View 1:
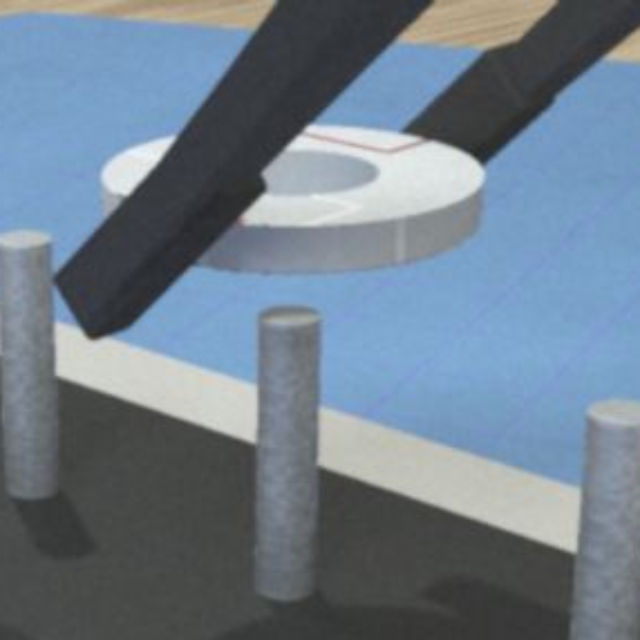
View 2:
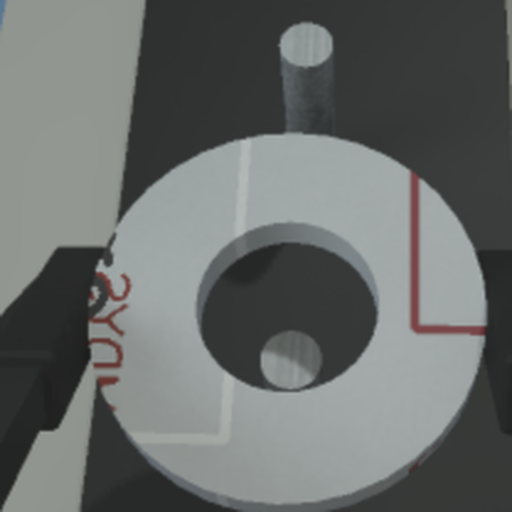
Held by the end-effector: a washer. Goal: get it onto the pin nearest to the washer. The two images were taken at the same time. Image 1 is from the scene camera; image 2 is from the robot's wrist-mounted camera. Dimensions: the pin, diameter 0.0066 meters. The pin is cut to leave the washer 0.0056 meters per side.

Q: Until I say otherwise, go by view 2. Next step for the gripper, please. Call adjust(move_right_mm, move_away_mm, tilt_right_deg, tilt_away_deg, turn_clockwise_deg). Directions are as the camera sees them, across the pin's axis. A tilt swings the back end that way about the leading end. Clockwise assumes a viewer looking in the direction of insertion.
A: adjust(-0.3, -0.2, 0, 0, 0)
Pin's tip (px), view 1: [289, 315]
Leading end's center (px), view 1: [291, 218]
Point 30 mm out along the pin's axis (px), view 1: [294, 23]
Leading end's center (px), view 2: [289, 322]
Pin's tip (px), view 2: [291, 359]
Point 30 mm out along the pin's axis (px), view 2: [276, 240]
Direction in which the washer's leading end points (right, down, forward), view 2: [0.00, 0.49, 0.87]
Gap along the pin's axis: 10.3 mm
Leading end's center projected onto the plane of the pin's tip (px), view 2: [293, 357]
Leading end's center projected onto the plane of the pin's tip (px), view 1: [289, 314]
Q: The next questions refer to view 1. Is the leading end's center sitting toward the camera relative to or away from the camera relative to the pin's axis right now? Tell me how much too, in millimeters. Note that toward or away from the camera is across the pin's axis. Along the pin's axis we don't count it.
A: Away, 0.3 mm
